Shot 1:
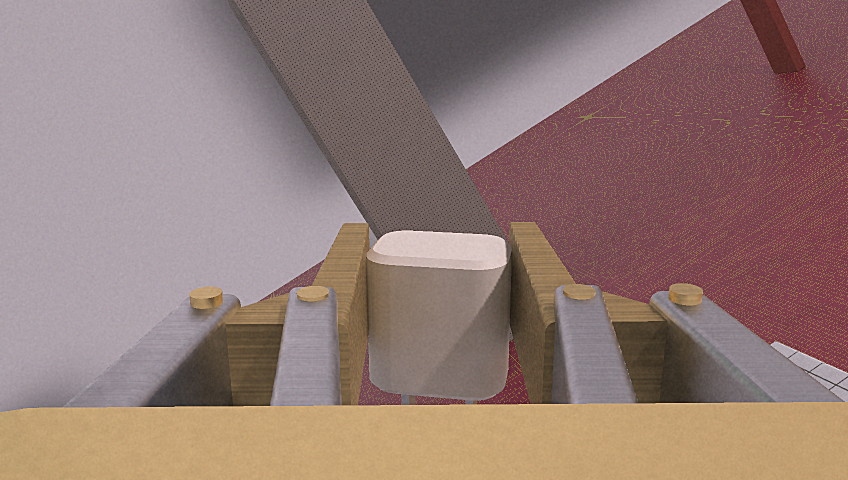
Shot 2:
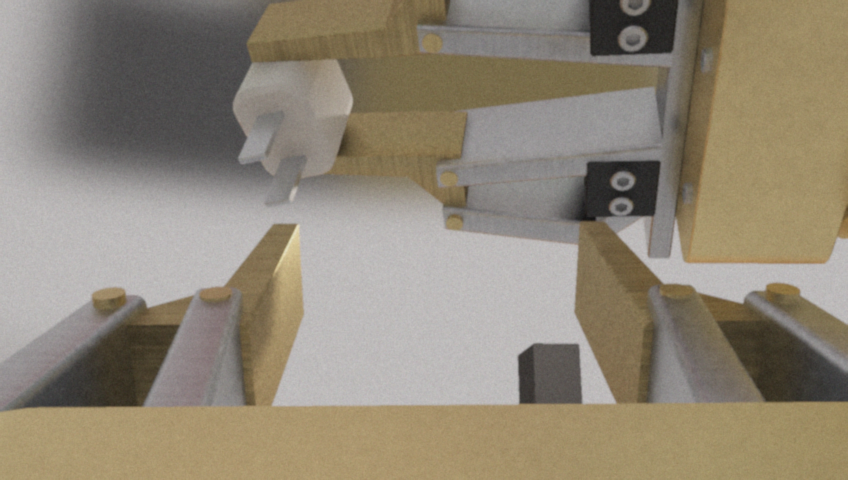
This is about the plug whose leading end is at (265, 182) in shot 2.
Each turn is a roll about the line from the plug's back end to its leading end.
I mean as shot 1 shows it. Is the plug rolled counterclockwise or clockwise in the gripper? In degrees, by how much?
clockwise, 11 degrees
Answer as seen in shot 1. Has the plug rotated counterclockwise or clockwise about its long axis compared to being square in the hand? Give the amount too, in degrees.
clockwise, 11 degrees
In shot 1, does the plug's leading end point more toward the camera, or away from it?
away
